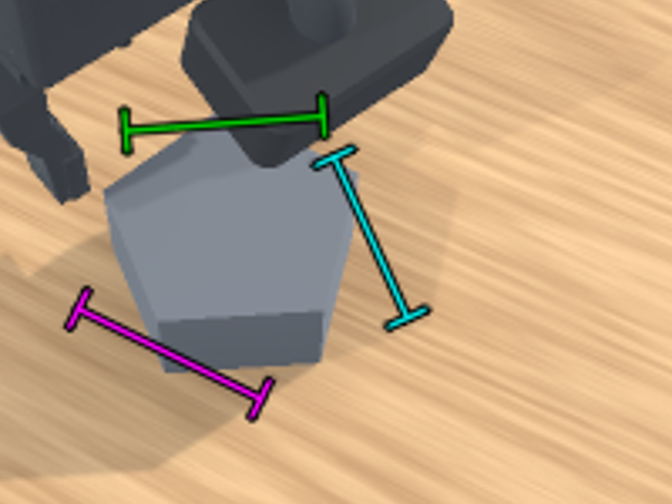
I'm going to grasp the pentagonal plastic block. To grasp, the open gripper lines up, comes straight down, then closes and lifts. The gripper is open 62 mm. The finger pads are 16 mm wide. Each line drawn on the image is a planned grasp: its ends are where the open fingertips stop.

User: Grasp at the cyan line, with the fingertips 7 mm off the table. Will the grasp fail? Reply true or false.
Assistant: true
